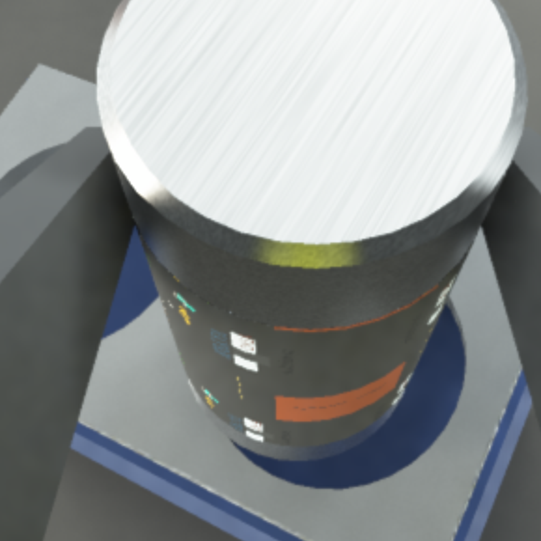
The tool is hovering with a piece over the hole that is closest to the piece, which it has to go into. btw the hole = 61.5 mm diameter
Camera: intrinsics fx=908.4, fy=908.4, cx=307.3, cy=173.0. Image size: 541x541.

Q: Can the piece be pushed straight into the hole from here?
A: Not yet. Swing the piece's tail end 7.9° to the left and 5.4° away from the viewer, pivoting on its bottom. Move the piece 7.0 mm to the right and 3.3 mm toward the viewer. Then guide it straight in.
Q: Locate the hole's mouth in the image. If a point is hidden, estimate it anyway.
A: (333, 353)
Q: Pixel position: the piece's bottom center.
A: (298, 346)
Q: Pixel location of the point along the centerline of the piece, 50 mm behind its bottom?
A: (302, 264)
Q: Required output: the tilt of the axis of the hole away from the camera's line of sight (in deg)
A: 20.0°
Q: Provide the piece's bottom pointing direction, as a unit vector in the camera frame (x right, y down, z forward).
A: [-0.03, 0.47, 0.88]
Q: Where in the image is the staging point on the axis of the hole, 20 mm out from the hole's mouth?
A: (323, 322)
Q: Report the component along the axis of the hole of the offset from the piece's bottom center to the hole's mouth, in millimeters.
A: 4.2 mm
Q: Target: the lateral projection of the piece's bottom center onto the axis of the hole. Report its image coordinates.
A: (331, 347)
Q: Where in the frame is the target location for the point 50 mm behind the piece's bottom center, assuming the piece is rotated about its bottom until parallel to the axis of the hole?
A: (259, 254)
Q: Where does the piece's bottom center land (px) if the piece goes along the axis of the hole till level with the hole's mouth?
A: (300, 352)
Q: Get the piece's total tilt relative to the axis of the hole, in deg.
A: 9.5°
